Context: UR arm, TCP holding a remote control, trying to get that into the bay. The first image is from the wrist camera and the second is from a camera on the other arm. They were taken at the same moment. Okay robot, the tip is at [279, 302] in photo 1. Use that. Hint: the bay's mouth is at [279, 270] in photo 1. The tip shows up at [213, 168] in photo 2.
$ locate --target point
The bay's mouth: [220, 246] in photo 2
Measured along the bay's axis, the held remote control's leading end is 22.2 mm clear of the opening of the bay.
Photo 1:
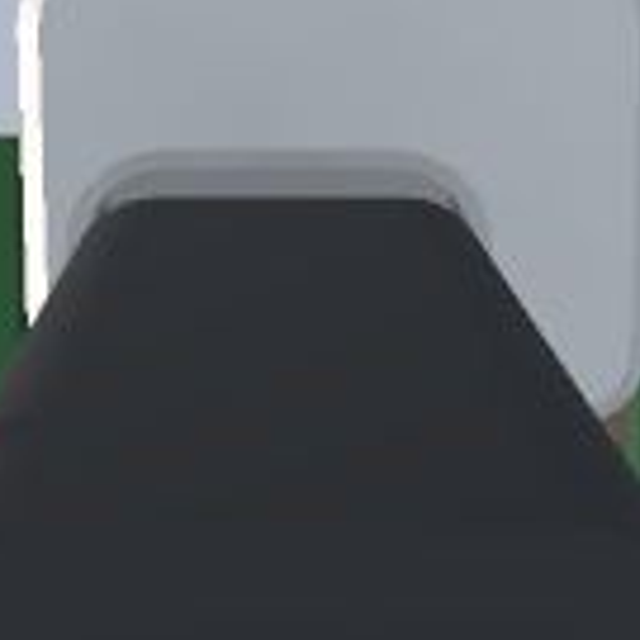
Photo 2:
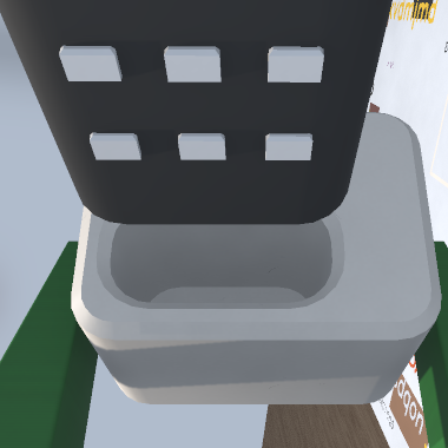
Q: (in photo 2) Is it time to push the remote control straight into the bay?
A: Yes. It's lined up and straight, so slide it straight in.

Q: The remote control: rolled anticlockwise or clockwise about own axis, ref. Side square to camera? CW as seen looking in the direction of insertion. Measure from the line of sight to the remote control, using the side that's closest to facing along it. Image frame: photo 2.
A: Clockwise
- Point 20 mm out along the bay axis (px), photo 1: [279, 299]
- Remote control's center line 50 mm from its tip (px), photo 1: [283, 401]
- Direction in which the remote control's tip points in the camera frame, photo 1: [-0.03, -0.28, 0.96]
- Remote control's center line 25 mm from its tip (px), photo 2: [200, 24]
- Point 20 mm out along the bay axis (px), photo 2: [214, 177]
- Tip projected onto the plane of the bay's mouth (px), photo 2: [221, 246]
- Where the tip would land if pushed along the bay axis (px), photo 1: [280, 270]
